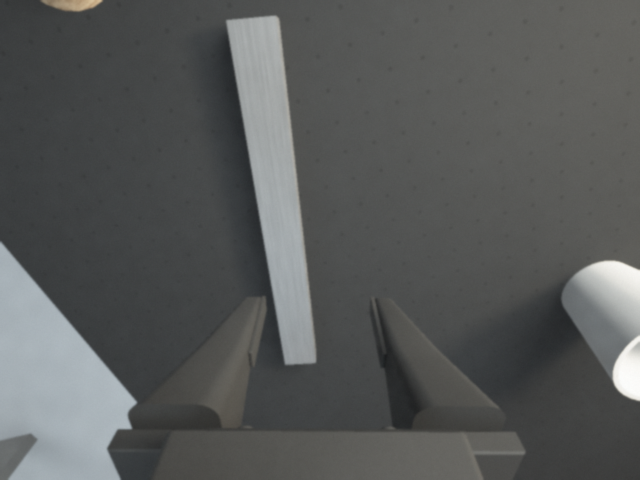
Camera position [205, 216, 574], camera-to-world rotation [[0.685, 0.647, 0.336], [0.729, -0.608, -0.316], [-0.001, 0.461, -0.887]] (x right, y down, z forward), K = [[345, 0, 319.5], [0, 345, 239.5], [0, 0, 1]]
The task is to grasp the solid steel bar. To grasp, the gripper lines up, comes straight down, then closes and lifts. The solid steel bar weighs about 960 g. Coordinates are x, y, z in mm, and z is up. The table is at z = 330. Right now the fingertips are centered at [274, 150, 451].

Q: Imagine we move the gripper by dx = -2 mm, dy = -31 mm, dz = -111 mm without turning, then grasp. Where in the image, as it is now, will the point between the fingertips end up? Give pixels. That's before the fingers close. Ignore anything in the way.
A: [286, 232]

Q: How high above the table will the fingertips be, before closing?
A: 11 mm

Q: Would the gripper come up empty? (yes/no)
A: no

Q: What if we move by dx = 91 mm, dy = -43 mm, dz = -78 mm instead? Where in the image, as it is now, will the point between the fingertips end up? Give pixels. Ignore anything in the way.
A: [358, 340]

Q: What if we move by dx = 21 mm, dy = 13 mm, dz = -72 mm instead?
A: [355, 240]

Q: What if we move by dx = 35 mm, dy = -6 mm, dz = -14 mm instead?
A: [356, 331]

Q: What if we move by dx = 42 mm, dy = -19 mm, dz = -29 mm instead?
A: [343, 332]
